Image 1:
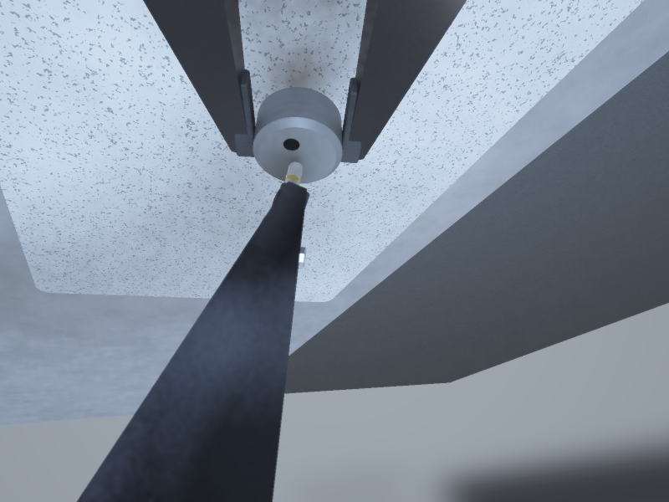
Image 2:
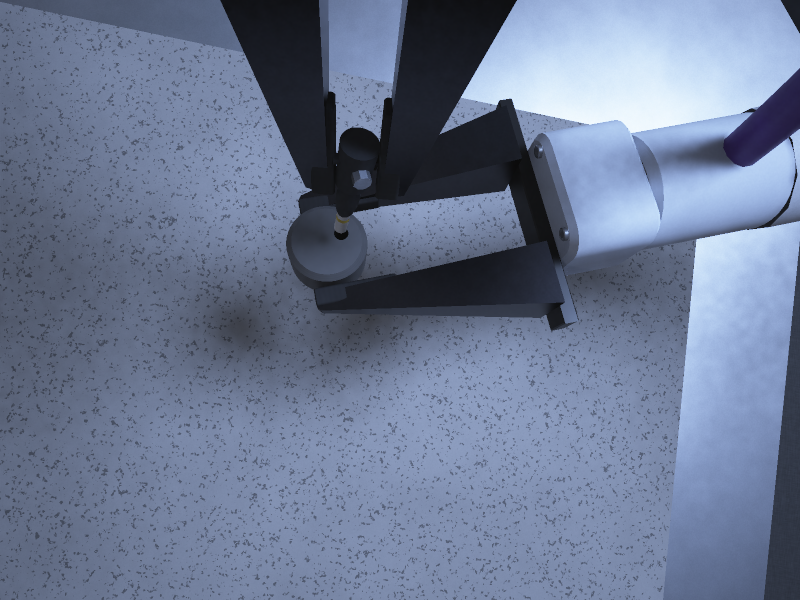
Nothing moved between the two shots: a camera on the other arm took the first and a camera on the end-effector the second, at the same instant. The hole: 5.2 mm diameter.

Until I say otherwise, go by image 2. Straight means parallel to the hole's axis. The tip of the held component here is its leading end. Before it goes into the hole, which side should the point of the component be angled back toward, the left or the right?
It should be angled back toward the right.
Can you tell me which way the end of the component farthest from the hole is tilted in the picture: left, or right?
Right
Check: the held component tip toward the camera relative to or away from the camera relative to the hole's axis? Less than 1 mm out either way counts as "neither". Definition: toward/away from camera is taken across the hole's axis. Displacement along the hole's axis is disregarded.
Toward
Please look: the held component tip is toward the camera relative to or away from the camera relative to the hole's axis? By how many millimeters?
Toward, 2.0 mm
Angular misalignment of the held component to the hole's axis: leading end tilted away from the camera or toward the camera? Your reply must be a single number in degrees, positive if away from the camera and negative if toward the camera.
-9
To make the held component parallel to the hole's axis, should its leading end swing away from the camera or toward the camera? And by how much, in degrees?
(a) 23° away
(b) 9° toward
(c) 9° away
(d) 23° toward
c
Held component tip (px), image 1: (296, 167)
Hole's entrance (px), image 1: (291, 144)
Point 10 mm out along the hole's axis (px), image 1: (289, 167)
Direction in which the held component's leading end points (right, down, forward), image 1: [0.11, -0.75, 0.65]
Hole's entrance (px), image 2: (341, 233)
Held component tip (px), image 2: (340, 228)
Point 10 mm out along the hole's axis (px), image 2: (340, 222)
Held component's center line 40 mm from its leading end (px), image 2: (358, 151)
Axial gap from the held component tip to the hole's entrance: 9.5 mm
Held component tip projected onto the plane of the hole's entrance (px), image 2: (340, 238)
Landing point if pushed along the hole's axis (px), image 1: (297, 146)
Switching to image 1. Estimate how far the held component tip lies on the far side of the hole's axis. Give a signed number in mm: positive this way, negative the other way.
0.4
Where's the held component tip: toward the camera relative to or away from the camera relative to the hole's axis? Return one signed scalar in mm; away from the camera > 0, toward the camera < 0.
0.4
